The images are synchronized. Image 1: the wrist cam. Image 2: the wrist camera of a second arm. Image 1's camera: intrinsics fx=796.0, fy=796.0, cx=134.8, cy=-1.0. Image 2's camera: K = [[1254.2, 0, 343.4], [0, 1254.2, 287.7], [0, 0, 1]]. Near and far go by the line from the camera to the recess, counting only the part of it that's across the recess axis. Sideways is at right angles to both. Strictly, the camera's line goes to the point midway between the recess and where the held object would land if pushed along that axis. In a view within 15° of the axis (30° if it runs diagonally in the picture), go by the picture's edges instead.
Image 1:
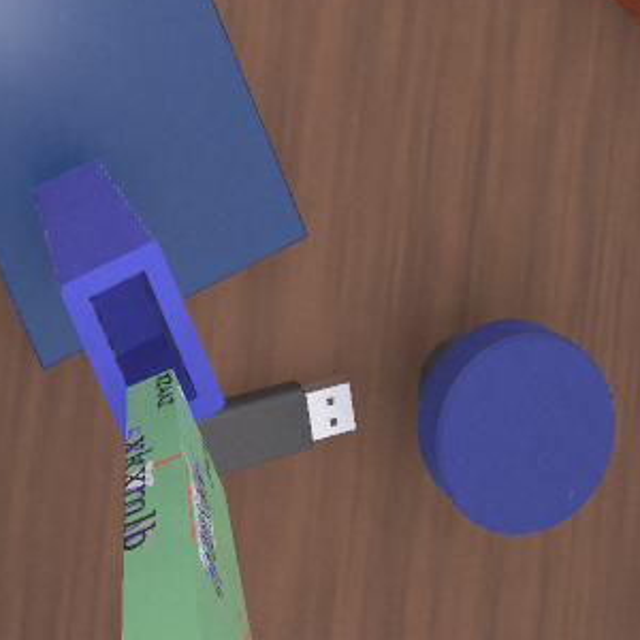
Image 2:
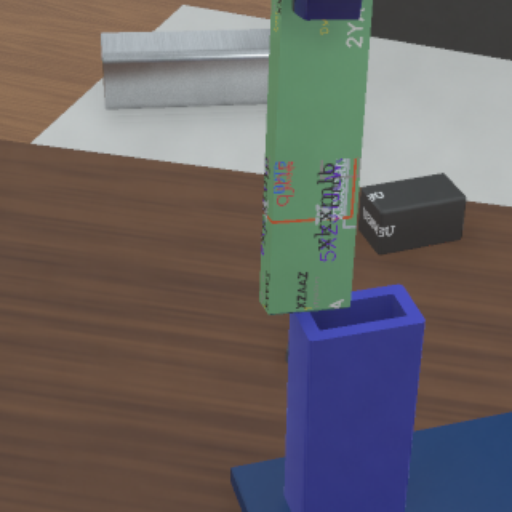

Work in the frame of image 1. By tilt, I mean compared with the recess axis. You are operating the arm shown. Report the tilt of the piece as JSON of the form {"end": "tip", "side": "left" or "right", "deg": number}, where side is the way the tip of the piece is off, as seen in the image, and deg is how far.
{"end": "tip", "side": "right", "deg": 10}

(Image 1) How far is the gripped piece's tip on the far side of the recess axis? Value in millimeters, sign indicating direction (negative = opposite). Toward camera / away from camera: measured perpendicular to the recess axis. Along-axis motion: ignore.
13

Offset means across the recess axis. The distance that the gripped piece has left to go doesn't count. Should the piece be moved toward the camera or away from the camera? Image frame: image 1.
toward the camera

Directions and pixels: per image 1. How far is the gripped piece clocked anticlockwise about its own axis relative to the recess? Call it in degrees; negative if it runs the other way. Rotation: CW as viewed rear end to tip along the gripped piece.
0

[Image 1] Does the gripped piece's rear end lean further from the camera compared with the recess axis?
No

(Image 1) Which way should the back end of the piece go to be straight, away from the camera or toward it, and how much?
Away from the camera, 5 degrees.
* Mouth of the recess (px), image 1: [144, 348]
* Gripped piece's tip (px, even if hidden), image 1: [175, 437]
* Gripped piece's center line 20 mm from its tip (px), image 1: [183, 524]
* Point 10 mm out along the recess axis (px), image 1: [158, 378]
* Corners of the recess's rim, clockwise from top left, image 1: [88, 297], [144, 270], [198, 396], [144, 425]
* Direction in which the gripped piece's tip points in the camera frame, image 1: [0.00, 0.00, 1.00]
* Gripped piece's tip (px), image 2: [304, 306]
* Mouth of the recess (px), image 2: [357, 311]
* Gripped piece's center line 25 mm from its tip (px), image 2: [310, 206]
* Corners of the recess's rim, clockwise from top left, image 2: [307, 307], [393, 293], [407, 315], [319, 330]
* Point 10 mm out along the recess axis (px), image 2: [359, 277]
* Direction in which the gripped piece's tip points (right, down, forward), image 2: [-0.06, 0.91, 0.40]
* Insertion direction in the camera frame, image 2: [-0.05, 0.82, 0.57]
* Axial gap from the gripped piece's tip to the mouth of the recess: 3 mm
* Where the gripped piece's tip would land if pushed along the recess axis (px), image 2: [304, 317]
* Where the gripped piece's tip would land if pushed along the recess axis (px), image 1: [170, 425]
